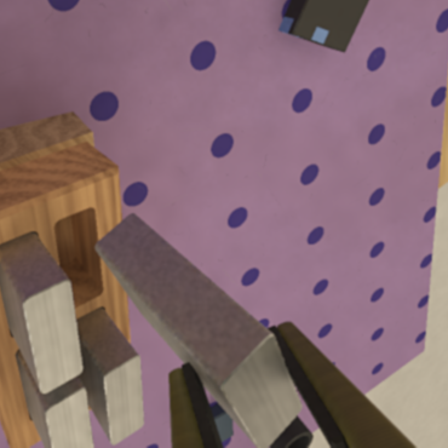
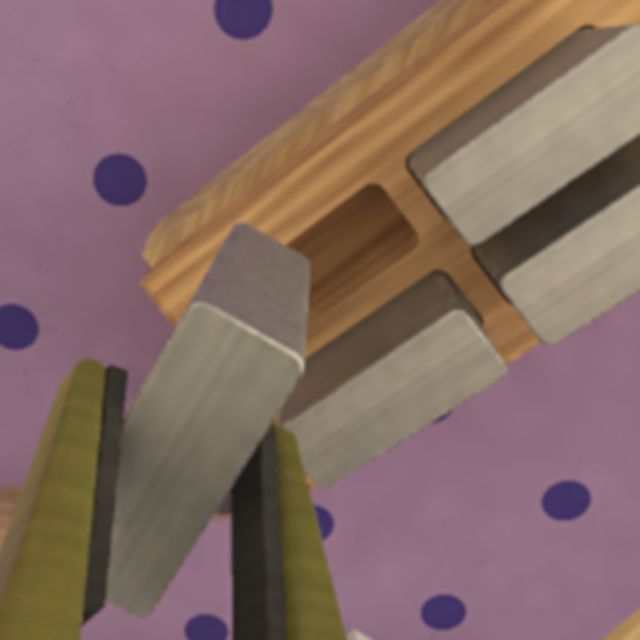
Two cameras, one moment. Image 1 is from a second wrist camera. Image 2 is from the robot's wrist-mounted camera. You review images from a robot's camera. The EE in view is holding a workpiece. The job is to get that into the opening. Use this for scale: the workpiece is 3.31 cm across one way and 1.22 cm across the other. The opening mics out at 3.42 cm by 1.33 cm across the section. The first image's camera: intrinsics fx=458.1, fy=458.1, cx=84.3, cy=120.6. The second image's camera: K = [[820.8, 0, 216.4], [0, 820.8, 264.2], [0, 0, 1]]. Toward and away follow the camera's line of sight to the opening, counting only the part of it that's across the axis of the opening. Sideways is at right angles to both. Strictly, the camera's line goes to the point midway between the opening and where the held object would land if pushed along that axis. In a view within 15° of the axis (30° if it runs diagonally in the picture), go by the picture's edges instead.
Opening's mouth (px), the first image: (80, 260)
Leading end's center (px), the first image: (138, 267)
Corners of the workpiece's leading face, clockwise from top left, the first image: (92, 245), (133, 209), (176, 285), (143, 316)
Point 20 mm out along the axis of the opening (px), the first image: (116, 305)
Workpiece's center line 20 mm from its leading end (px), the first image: (193, 323)
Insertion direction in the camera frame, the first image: [-0.48, -0.34, 0.81]
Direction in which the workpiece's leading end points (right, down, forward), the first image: [-0.49, -0.34, 0.80]
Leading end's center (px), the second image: (218, 338)
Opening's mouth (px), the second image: (314, 271)
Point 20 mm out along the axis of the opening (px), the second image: (313, 307)
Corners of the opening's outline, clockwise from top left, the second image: (210, 299), (375, 177), (424, 242), (258, 358)
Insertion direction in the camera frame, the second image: [0.12, -0.25, 0.96]
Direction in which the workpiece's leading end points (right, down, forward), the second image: [0.13, -0.24, 0.96]
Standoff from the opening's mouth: 0.023 m
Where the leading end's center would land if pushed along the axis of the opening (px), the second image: (235, 292)
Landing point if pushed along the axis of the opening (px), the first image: (91, 218)
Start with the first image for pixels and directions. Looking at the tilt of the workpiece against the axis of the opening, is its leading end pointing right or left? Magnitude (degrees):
0 degrees
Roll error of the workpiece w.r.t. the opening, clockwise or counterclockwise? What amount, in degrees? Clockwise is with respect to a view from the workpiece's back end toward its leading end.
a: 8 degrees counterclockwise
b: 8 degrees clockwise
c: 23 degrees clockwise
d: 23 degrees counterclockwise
d
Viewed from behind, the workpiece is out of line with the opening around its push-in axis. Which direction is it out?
Counterclockwise
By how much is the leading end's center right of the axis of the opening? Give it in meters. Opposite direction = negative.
0.010
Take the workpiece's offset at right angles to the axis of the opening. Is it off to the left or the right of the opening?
right
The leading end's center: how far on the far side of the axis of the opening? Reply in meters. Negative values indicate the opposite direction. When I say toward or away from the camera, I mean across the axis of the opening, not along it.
-0.009
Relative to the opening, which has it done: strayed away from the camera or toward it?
toward
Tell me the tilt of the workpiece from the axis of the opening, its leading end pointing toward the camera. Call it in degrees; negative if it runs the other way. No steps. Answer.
1
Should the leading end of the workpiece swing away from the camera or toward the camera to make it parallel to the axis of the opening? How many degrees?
Away, 1 degree
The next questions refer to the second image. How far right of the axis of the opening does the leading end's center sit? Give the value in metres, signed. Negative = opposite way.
-0.012
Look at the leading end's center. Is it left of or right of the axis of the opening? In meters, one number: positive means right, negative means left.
-0.012
